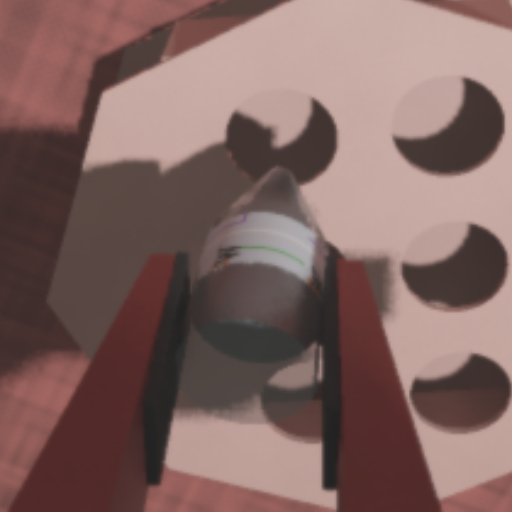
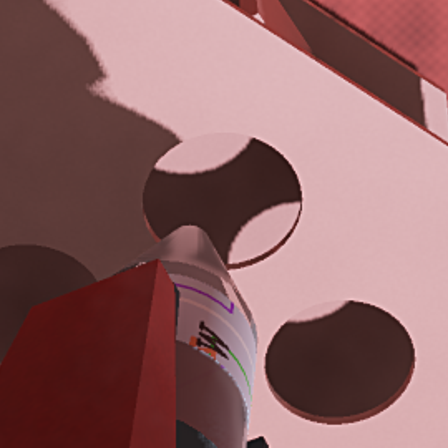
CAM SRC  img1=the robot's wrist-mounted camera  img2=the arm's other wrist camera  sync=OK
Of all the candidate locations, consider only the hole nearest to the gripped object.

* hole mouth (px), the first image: [281, 139]
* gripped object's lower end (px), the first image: [280, 178]
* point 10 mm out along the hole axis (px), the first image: [279, 164]
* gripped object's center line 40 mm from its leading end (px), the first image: [253, 326]
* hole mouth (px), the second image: [222, 203]
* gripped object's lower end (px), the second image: [190, 242]
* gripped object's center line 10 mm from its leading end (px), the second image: [181, 282]
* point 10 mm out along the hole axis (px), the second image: [223, 241]
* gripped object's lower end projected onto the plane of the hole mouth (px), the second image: [190, 217]
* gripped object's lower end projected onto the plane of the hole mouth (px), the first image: [281, 161]
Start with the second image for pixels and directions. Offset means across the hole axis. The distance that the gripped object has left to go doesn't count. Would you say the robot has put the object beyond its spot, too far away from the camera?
Yes
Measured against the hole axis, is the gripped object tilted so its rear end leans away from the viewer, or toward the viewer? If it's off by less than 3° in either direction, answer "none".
none
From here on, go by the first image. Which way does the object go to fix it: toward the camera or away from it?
Toward the camera, 6 mm.
